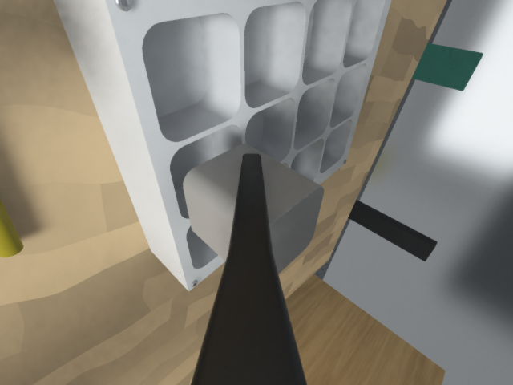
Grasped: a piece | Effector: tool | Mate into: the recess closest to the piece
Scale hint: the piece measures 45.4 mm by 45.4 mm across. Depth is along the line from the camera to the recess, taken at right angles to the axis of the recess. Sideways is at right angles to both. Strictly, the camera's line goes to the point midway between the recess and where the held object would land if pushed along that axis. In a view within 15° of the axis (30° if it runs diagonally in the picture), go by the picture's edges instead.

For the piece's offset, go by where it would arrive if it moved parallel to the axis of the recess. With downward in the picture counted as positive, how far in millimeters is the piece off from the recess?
+4.4 mm
